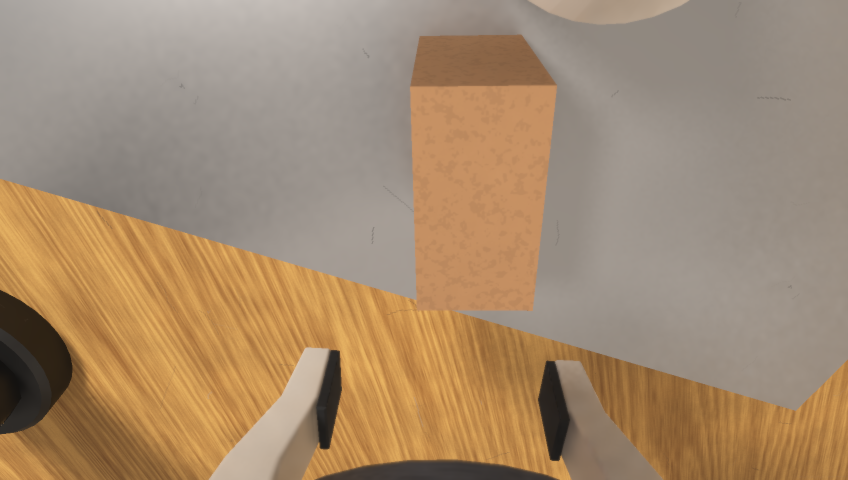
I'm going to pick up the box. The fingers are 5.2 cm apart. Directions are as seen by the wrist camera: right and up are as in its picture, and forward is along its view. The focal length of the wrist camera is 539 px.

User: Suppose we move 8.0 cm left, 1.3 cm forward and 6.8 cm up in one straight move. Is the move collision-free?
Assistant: Yes

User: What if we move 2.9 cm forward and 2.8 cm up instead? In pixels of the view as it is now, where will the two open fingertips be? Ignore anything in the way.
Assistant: (356, 257) and (522, 265)

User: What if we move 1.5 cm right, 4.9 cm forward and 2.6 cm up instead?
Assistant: (405, 261) and (554, 268)
